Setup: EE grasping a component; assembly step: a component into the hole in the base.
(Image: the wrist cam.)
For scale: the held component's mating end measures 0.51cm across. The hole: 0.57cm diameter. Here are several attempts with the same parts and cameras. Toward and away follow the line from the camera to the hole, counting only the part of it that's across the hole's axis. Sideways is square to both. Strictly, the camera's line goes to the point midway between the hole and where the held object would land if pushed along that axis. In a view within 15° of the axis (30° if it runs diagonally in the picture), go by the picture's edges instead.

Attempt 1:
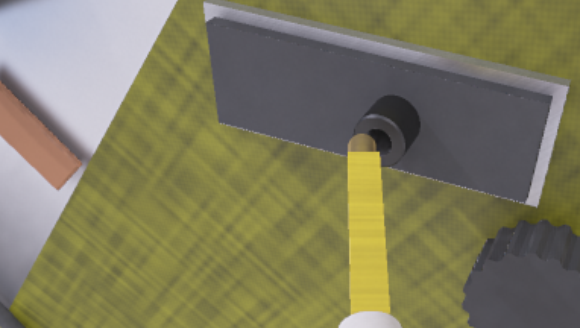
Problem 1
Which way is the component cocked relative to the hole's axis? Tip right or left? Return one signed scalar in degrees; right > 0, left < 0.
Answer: -24.1
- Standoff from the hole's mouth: 5.6 mm

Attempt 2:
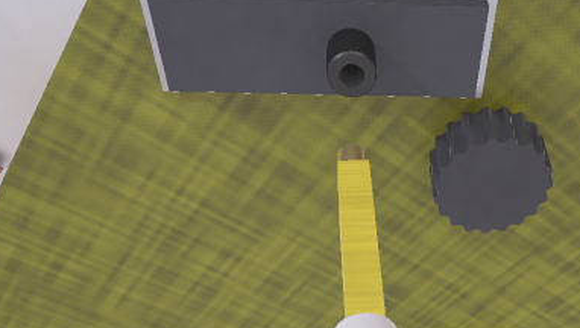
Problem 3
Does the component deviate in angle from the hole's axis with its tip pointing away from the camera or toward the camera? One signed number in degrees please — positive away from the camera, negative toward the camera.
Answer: 2.1
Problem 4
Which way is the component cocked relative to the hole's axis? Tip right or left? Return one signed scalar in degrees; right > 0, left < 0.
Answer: -1.9
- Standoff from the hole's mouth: 28.8 mm

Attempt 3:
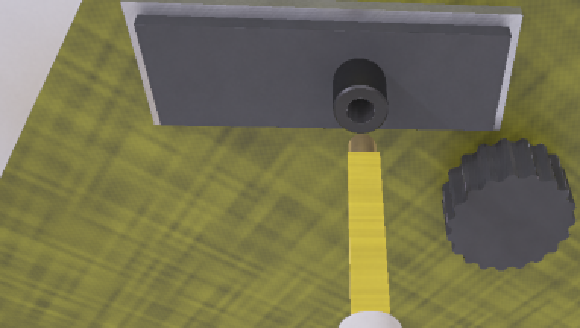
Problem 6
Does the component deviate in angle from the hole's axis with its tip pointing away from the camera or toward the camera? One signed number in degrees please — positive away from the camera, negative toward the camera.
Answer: 0.0
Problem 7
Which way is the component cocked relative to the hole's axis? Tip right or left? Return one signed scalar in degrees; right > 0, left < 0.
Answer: 0.0
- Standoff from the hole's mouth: 10.7 mm

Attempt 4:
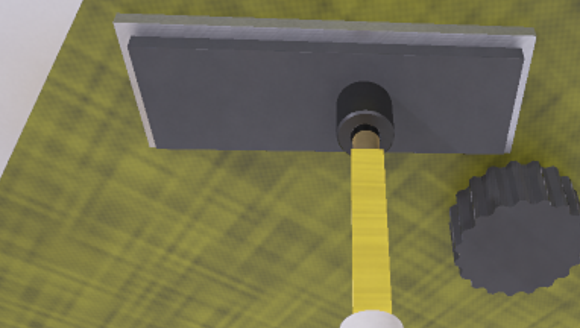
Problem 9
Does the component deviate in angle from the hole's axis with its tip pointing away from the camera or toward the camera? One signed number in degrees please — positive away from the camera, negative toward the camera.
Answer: -0.5
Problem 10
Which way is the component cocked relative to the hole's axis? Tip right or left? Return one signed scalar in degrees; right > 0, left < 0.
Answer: 0.4
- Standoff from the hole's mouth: 1.0 mm

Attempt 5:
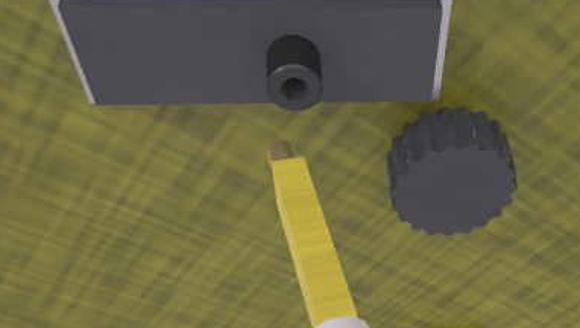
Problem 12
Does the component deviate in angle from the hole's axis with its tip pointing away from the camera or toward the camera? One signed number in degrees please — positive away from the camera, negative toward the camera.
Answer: 5.5
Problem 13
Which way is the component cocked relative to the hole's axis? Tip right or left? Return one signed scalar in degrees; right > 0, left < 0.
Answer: -10.3
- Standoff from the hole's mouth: 17.5 mm

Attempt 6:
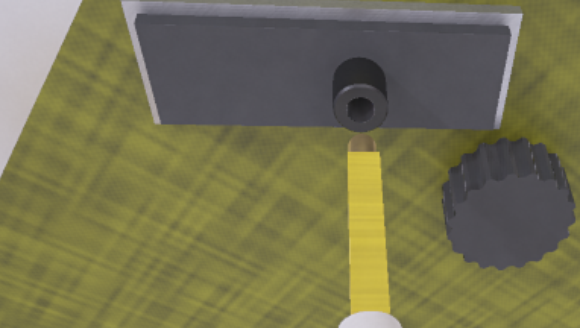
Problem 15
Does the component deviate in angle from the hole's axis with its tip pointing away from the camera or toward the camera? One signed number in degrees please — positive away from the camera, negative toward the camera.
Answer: 0.0
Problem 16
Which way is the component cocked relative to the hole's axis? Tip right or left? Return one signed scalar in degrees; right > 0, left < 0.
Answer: 0.0
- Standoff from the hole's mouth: 11.0 mm

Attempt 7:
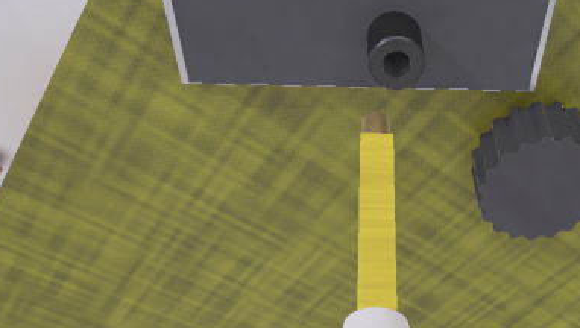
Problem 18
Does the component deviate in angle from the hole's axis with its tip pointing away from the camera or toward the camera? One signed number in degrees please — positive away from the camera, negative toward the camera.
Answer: -4.6
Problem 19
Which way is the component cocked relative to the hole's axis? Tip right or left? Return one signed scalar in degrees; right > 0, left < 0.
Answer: 2.5
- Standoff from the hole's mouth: 14.5 mm

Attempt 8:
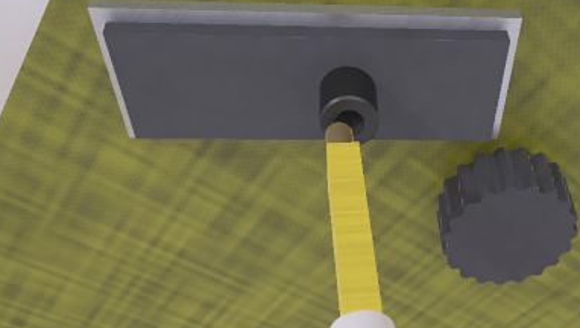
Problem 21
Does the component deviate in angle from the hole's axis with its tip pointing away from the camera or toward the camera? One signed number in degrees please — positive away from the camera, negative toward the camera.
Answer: -2.1
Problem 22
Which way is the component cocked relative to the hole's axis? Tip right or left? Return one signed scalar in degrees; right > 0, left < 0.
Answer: -3.0
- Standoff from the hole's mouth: 1.3 mm
